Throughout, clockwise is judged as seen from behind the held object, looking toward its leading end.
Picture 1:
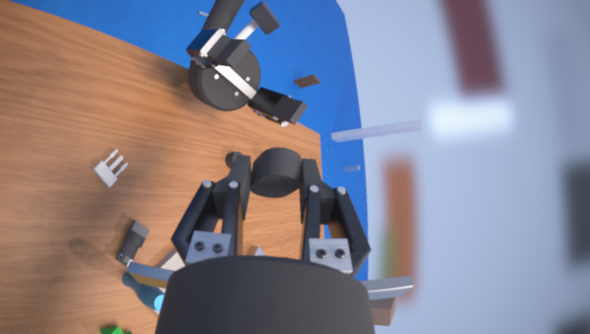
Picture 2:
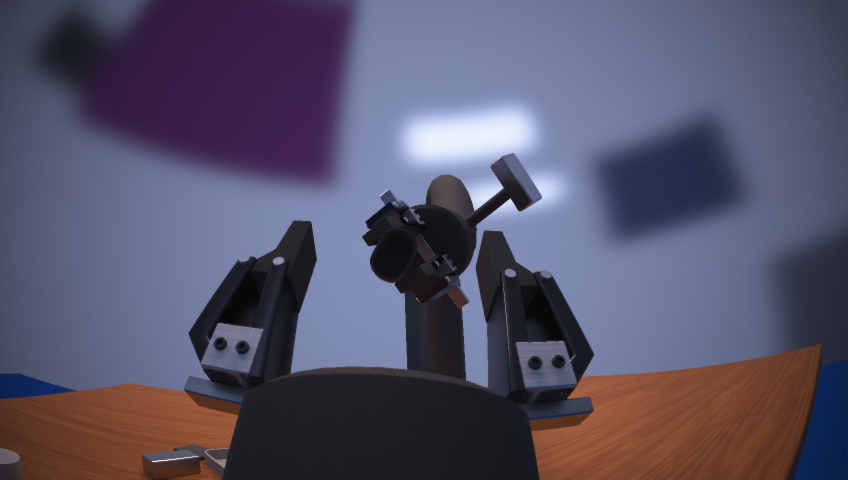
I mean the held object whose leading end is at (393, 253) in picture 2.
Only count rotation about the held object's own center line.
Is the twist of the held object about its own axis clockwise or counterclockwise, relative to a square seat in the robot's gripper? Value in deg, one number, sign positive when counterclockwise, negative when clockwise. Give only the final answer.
-28
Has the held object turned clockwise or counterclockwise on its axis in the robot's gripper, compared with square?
Clockwise
